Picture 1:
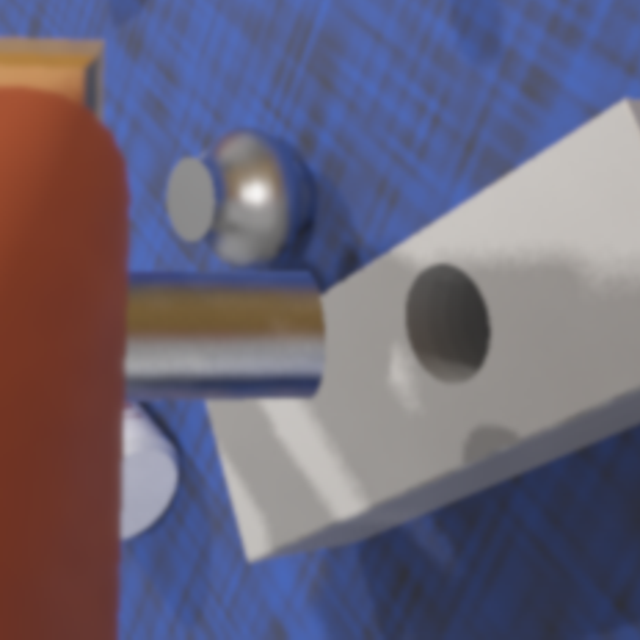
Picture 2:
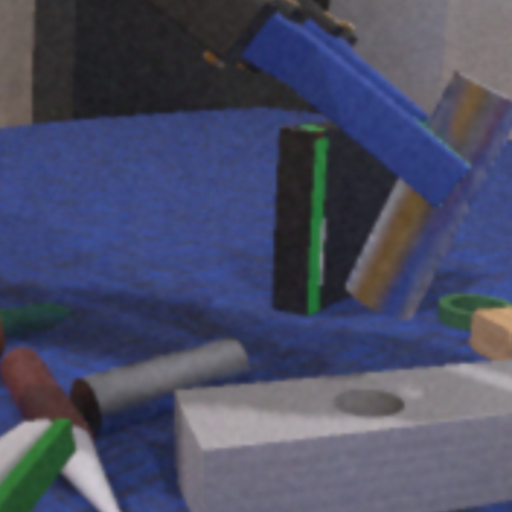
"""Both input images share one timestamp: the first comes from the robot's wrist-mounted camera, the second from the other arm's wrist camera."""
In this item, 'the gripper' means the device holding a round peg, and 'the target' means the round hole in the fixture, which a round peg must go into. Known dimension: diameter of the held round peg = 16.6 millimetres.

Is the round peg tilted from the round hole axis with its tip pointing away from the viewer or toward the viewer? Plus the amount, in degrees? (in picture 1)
toward, 22.0°
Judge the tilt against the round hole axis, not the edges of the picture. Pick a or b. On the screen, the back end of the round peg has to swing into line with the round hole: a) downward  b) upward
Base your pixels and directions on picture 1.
a
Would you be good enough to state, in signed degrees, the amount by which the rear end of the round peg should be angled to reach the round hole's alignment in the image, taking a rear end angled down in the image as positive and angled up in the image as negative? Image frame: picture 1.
+4.3°
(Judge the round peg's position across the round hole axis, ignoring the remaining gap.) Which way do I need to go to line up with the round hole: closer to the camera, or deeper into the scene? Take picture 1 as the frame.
Closer to the camera.
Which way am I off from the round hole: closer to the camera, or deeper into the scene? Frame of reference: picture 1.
Deeper into the scene.
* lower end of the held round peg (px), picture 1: (306, 334)
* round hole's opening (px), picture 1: (446, 323)
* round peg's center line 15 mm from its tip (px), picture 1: (197, 335)
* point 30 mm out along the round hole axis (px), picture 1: (281, 338)
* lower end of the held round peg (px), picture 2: (379, 299)
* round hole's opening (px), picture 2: (368, 402)
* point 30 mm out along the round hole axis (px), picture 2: (376, 277)
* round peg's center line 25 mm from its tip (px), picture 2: (430, 201)
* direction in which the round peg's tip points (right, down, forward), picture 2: [-0.46, 0.83, 0.30]
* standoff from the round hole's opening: 0.0250 m
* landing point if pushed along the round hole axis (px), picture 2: (372, 403)
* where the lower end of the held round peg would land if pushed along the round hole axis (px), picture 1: (441, 322)
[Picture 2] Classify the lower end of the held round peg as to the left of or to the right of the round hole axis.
right
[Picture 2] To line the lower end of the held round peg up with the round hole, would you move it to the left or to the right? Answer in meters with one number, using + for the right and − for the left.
-0.0010
